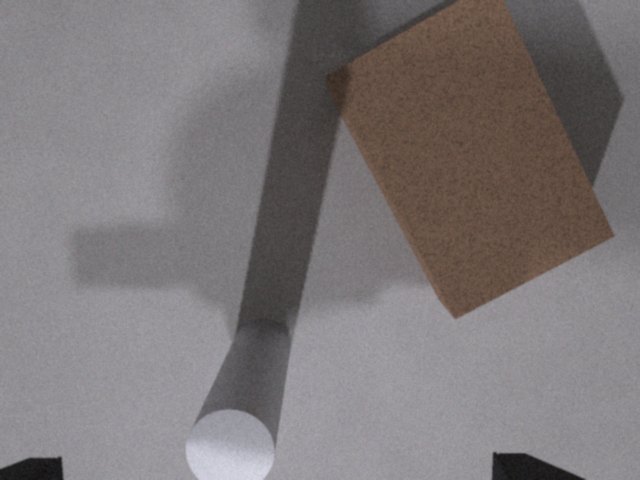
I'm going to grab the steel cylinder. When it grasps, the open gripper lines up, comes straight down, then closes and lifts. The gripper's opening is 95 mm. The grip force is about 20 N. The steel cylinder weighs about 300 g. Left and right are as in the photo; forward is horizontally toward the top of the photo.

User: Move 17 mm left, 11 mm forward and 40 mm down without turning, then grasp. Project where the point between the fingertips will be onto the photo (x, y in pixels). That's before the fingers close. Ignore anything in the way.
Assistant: (230, 360)

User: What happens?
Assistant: The fingers miss it, and close on air.

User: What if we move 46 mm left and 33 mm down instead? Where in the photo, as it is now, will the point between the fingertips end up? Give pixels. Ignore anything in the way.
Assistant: (122, 405)

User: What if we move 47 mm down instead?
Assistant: (289, 385)

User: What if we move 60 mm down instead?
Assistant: (291, 368)

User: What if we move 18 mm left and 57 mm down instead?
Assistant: (233, 372)
